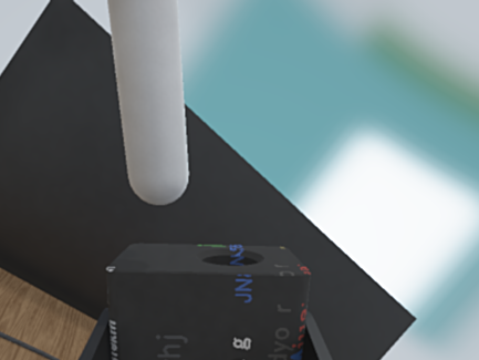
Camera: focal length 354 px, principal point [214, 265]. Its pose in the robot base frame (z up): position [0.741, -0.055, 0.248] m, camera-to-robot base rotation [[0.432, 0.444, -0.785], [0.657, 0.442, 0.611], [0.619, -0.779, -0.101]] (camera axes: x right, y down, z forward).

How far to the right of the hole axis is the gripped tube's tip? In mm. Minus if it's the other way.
-15.7

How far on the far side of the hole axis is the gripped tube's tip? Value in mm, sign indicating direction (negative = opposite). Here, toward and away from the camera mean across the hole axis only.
-0.2

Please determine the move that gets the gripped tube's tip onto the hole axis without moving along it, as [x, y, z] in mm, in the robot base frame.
[6.0, 11.0, 9.5]

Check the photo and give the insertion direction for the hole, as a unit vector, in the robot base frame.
[0.21, 0.57, -0.79]

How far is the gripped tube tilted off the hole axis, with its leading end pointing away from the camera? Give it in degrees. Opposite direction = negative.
5

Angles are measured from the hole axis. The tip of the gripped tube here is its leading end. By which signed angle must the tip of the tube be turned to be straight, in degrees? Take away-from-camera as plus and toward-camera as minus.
-5°

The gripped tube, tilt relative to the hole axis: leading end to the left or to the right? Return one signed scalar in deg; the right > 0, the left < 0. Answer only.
4

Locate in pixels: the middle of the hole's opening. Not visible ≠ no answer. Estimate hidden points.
[229, 256]

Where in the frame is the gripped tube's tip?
[161, 203]

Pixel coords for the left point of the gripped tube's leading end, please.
[155, 204]

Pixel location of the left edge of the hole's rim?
[201, 256]

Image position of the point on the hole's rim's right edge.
[258, 256]

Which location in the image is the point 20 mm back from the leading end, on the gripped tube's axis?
[152, 104]

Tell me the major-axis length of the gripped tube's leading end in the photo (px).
12

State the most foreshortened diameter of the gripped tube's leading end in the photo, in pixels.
2

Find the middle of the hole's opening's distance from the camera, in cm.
8.3 cm

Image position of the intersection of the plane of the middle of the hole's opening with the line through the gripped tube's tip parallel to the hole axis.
[162, 255]

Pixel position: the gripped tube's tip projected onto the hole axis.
[231, 205]
